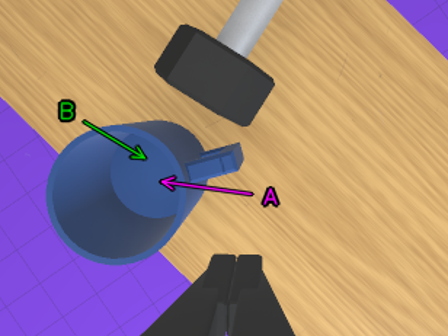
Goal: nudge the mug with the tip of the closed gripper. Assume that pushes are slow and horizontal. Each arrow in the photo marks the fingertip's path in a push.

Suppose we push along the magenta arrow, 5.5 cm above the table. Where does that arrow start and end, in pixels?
From (251, 194) to (162, 181)

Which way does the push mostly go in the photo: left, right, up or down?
left

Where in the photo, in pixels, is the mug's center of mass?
(152, 177)

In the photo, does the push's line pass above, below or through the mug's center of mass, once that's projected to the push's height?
Through it

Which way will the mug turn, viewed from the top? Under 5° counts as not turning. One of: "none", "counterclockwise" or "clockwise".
none
